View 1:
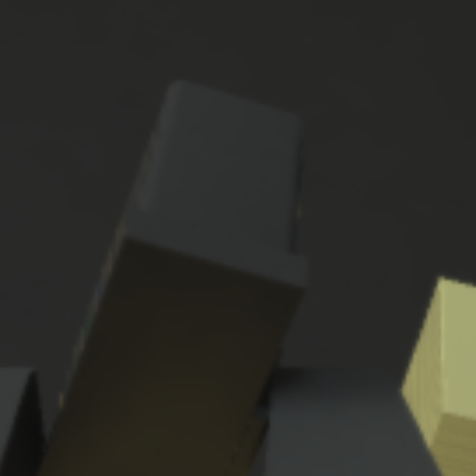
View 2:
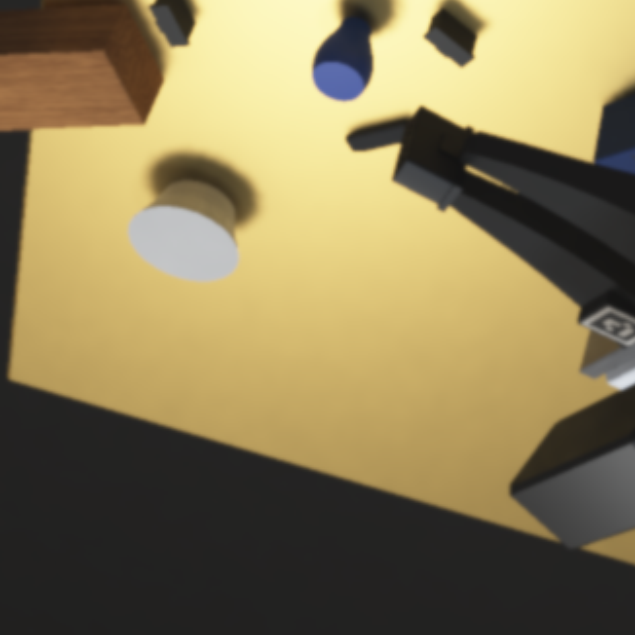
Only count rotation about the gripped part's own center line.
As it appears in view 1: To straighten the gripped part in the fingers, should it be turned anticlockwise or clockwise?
Anticlockwise
